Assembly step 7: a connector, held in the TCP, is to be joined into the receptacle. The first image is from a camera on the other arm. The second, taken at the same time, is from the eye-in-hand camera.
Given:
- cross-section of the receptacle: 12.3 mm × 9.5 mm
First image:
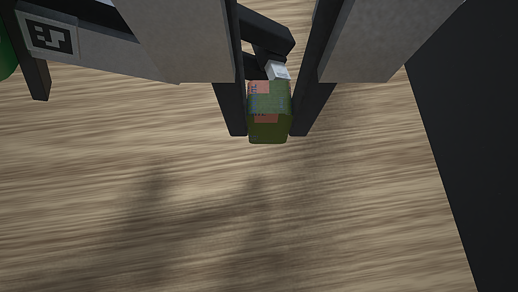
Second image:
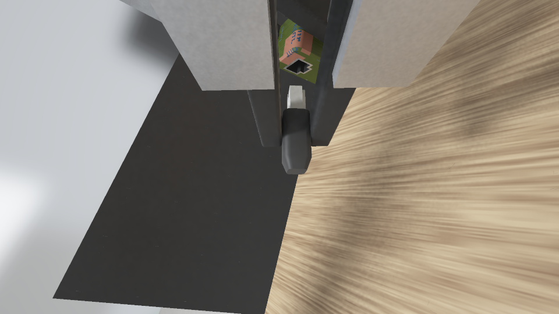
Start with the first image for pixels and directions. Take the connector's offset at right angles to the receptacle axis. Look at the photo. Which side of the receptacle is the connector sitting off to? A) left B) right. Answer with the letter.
B
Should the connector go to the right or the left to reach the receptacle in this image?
The left
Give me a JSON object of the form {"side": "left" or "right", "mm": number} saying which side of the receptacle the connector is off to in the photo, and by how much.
{"side": "right", "mm": 6}
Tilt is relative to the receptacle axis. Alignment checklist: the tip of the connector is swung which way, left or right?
right
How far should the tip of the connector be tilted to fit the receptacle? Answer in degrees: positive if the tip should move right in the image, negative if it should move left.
-15.4°
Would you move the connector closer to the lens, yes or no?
Yes
